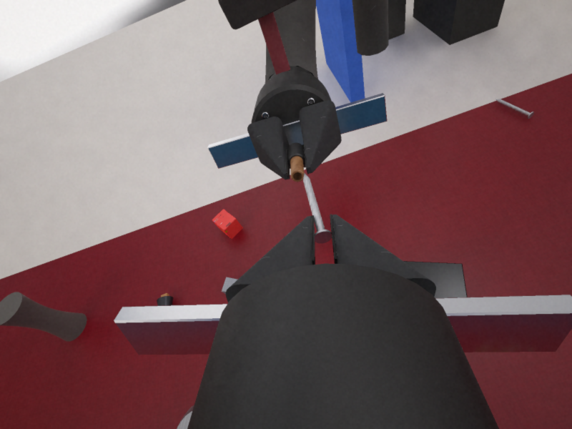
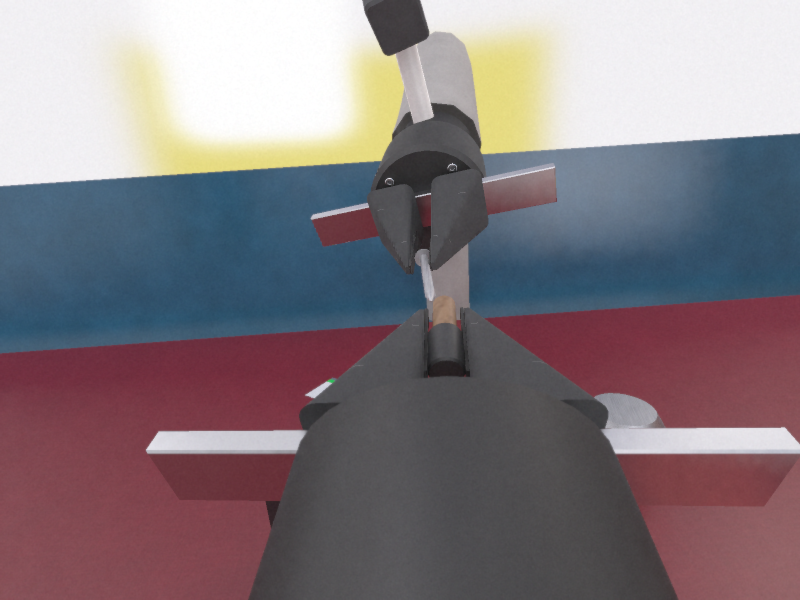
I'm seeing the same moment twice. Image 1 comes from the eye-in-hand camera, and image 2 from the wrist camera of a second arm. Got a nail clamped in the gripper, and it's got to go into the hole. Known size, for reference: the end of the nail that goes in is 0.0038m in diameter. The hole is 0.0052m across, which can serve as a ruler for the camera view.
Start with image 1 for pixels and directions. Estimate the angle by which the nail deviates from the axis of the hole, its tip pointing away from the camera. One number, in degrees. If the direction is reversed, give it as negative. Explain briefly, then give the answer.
Tip at [304, 173]
30 mm back along its center line: [315, 210]
If it were straight, that would be at [308, 205]
The difference has a component of 6.2 px farther from the camera
At about 1.63 px/mm, that's 6.2 / 1.63 = 3.8 mm
Its rear end leans asin(3.8 / 30) = 7° that way, so its tip points closer to the camera
Final answer: -7
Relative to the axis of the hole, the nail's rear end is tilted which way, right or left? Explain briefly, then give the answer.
Tip at [304, 173]
30 mm back along its center line: [315, 210]
If it were straight, that would be at [308, 205]
The difference has a component of 6.9 px right
At about 2.05 px/mm, that's 6.9 / 2.05 = 3.4 mm
Its rear end leans asin(3.4 / 30) = 7° that way, so its tip points left
Final answer: right
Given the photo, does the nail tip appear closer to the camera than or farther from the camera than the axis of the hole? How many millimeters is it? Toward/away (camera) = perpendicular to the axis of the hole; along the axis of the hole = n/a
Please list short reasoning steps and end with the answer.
Image 1: tip at [304, 173], hole at [297, 176]
Image 2: tip at [431, 301], hole at [443, 304]
Let g be the gap along the axis, d the offset away from image 1's camera, and s the offset to the right in image 1
s ≈ 4.1 mm
In image 1 it looks -1.2 mm out along the axis: 0.51 g + 0.86 d - 0.02 s = -1.2
In image 2 it looks 1.1 mm out along the axis: 0.56 g - 0.81 d - 0.16 s = 1.1
Solving: g = 0.7 mm, d = -1.7 mm
Final answer: closer, 1.7 mm
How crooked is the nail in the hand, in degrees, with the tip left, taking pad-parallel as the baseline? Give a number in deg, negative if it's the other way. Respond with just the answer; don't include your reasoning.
10
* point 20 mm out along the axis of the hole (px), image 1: [299, 196]
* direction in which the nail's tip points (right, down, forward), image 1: [-0.13, -0.70, 0.71]
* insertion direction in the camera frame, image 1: [-0.01, -0.61, 0.79]
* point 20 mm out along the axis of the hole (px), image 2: [442, 275]
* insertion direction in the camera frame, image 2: [-0.06, 0.55, -0.83]
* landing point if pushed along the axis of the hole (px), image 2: [431, 302]
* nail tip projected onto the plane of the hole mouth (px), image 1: [304, 173]
